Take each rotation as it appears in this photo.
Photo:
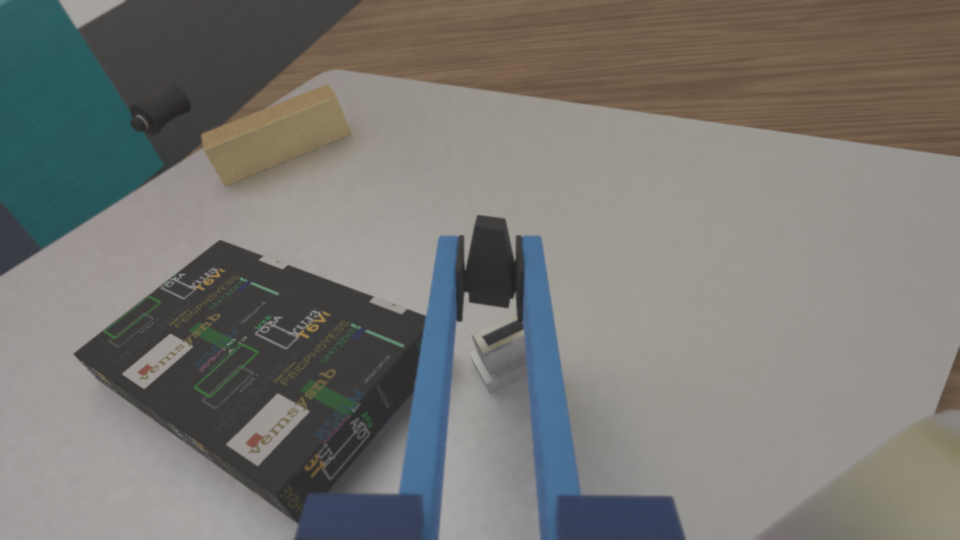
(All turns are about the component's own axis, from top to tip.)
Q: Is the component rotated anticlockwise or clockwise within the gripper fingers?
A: clockwise
